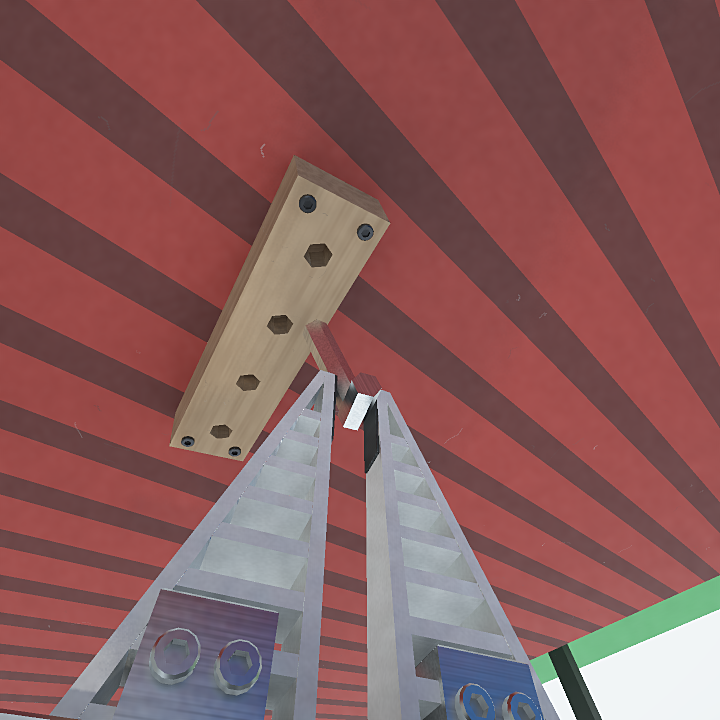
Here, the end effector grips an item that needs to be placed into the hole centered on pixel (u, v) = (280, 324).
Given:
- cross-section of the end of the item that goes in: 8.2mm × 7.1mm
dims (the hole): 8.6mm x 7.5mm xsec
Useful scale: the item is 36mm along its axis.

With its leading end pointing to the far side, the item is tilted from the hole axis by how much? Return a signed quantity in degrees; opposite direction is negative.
-13
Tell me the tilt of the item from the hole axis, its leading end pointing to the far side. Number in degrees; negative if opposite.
-13
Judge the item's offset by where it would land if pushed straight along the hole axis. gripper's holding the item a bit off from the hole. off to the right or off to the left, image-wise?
to the right
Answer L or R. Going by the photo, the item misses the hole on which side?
R
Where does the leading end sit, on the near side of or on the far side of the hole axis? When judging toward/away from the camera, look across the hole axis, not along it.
near side
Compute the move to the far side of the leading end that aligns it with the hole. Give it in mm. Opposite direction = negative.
2.8
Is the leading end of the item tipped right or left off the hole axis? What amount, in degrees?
left, 15°
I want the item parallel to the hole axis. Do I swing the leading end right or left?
right
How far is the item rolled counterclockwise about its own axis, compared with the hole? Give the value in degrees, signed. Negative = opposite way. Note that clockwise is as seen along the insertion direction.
17
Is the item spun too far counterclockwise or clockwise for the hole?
Counterclockwise
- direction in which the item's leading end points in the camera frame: [-0.41, -0.74, 0.54]
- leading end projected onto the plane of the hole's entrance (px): (311, 314)
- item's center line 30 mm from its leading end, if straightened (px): (324, 394)
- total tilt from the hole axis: 20°
